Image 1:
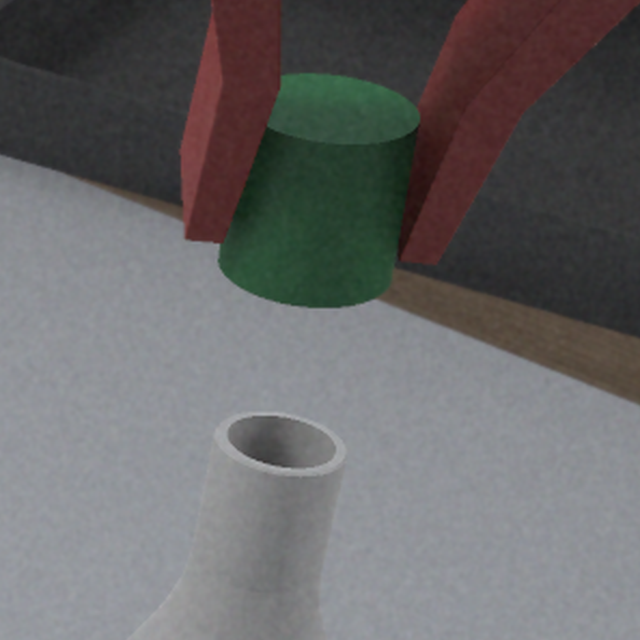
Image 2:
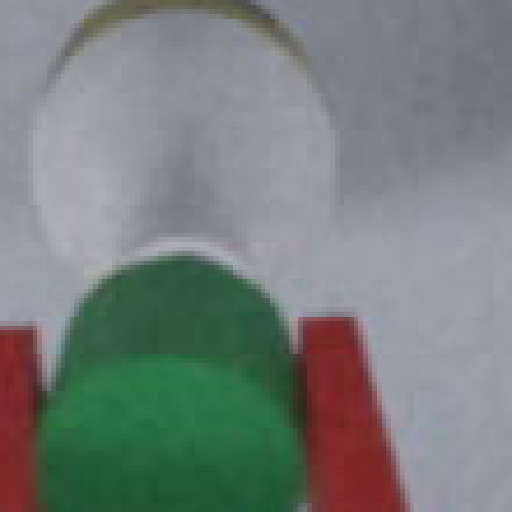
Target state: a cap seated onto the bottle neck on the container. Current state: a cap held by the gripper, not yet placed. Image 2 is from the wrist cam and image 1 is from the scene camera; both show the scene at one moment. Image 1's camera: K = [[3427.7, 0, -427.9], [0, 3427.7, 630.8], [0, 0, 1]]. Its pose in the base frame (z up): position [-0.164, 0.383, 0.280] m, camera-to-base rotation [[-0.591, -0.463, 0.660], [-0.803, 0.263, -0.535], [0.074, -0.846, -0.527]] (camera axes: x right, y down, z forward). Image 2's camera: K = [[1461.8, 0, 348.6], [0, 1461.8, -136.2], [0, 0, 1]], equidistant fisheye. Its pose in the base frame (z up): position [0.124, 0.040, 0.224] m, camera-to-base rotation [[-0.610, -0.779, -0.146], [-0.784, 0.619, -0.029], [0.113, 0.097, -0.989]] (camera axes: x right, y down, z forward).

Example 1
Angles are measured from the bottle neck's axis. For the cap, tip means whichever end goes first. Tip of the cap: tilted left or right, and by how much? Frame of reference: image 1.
Right by 2°

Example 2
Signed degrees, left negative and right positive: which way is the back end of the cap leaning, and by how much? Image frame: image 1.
-2°

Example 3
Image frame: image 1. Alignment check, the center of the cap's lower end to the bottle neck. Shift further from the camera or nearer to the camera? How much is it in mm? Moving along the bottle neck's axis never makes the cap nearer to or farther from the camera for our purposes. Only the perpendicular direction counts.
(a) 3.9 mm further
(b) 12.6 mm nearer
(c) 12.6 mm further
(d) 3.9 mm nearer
d

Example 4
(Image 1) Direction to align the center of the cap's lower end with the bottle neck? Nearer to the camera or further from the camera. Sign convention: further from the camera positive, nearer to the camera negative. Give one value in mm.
-3.9

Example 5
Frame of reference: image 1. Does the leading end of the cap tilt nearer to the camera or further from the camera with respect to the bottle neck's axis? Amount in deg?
1° further

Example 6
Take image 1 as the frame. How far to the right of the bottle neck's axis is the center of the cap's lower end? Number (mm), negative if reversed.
-1.5

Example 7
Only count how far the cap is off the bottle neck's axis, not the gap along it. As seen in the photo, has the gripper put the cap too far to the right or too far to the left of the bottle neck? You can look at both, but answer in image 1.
It has put it too far to the left.

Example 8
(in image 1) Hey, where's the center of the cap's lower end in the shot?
(304, 270)

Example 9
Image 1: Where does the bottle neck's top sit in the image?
(281, 441)

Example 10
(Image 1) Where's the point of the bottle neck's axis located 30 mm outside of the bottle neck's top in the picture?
(327, 222)

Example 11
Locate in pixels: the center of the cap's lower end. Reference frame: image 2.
(178, 362)

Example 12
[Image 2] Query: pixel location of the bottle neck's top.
(184, 311)

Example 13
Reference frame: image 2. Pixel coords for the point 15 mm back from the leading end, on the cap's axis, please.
(171, 439)

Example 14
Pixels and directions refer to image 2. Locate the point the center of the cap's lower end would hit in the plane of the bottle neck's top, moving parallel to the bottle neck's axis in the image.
(178, 275)

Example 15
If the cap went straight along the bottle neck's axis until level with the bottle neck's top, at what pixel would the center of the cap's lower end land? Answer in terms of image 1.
(272, 425)

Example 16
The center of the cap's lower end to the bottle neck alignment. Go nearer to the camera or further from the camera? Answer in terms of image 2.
Further

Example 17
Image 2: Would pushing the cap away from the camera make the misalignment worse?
No
